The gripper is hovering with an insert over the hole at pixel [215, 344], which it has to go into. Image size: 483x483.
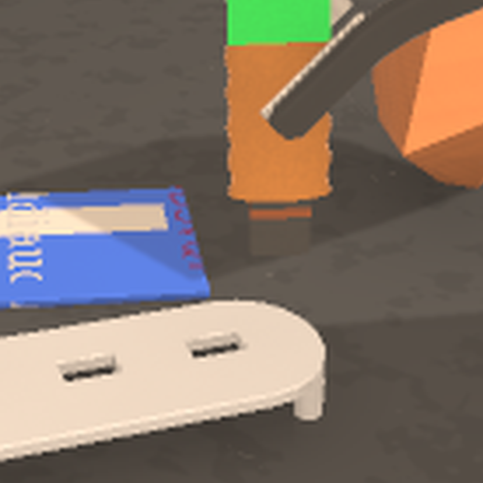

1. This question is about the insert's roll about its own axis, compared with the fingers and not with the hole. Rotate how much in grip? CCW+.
+20°
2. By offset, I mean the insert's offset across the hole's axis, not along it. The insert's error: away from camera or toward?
Toward the camera.
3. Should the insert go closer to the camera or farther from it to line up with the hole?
Farther
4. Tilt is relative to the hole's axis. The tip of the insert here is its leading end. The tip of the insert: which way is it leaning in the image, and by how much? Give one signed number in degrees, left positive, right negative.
-4°
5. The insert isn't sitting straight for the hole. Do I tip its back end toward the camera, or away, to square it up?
Toward
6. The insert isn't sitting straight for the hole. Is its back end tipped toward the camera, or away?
Away
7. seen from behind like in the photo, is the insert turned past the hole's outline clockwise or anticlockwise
clockwise
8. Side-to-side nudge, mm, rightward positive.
-10 mm
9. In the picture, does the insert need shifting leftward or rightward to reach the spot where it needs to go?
It needs shifting leftward.
